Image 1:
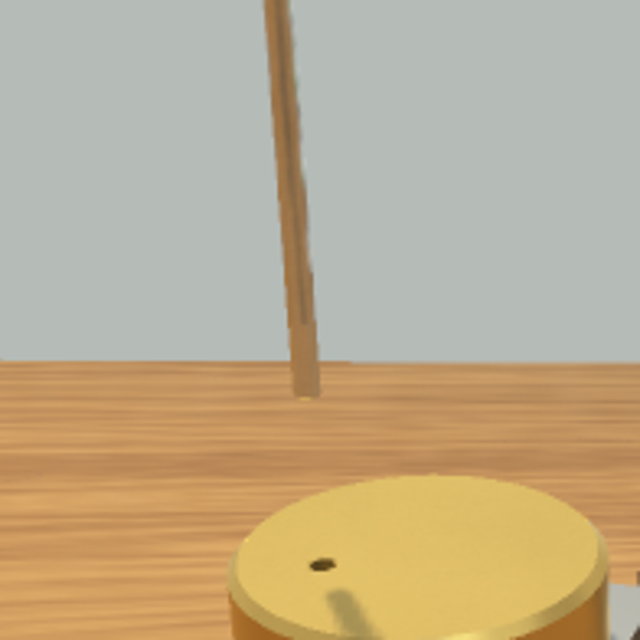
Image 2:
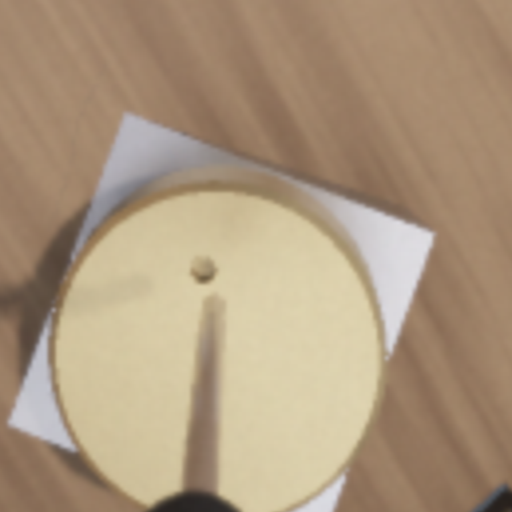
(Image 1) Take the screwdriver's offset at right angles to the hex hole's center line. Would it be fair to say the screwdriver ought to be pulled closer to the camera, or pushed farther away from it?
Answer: pulled
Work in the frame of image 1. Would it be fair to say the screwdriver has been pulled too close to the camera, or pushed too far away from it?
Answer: pushed
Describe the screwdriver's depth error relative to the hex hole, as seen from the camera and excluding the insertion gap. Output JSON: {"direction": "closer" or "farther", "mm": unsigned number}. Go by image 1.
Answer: {"direction": "farther", "mm": 2.5}
